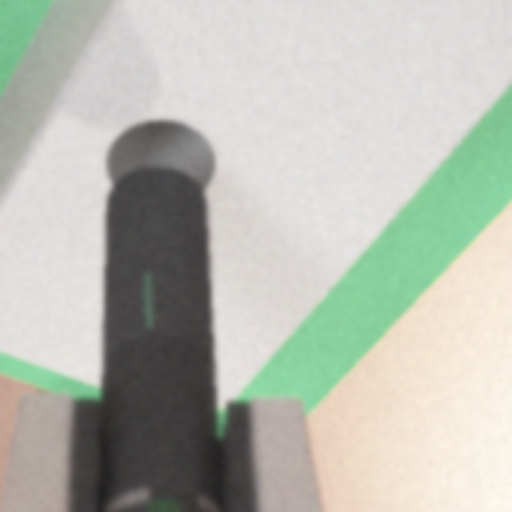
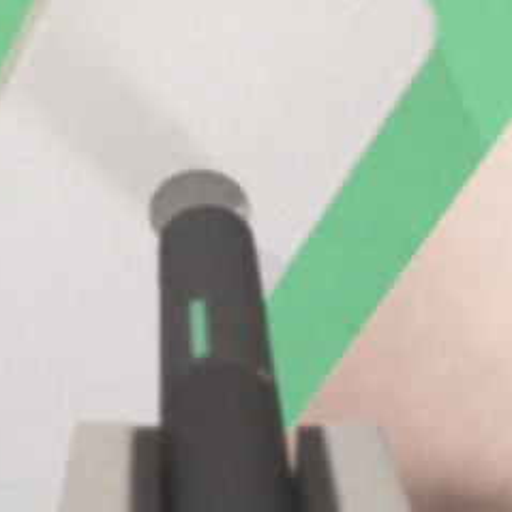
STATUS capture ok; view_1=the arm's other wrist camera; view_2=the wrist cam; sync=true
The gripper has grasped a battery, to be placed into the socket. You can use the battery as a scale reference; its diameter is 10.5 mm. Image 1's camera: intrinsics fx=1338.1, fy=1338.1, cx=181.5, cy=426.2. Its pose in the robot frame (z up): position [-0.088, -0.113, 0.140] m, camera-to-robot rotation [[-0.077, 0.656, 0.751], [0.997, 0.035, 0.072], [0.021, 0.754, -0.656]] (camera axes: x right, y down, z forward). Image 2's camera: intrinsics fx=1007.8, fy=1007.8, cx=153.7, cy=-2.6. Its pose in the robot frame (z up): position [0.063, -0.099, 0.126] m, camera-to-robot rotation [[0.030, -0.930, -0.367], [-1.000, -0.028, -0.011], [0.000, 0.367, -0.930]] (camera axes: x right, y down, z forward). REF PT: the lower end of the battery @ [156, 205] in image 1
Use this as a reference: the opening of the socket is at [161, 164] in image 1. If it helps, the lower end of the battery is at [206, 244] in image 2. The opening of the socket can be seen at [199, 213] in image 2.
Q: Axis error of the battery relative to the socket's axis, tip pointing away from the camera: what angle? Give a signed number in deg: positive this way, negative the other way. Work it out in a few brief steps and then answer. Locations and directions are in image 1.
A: If it were straight, the battery would be seen about 40° from end-on
It's seen about 40° from end-on
Its back end leans 40 - 40 = 0°
Final answer: 0
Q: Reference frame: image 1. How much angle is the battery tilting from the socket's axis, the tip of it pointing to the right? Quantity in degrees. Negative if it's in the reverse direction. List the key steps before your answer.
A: Tip at [156, 205]
30 mm back along its center line: [159, 429]
If it were straight, that would be at [159, 429]
The difference has a component of 0.0 px to the right
At about 11.59 px/mm, that's 0.0 / 11.59 = 0.0 mm
Its back end leans asin(0.0 / 30) = 0° that way
Final answer: 0
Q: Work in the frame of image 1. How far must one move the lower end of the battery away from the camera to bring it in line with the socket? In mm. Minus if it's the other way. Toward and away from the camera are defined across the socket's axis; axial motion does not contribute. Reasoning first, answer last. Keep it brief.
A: Image 1: tip at [156, 205], socket at [161, 164]
Image 2: tip at [206, 244], socket at [199, 213]
Let g be the gap along the axis, d the offset away from image 1's camera, and s the offset to the right in image 1
s ≈ -0.5 mm
In image 1 it looks 4.0 mm out along the axis: 0.61 g + 0.79 d = 4.0
In image 2 it looks 3.3 mm out along the axis: 0.55 g - 0.83 d - 0.03 s = 3.3
Solving: g = 6.3 mm, d = 0.2 mm
Final answer: -0.2
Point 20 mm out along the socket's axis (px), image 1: [163, 297]
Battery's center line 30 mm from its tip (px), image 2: [224, 468]
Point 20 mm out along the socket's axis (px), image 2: [208, 332]
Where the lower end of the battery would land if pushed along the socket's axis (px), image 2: [204, 211]
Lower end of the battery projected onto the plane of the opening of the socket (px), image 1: [156, 166]
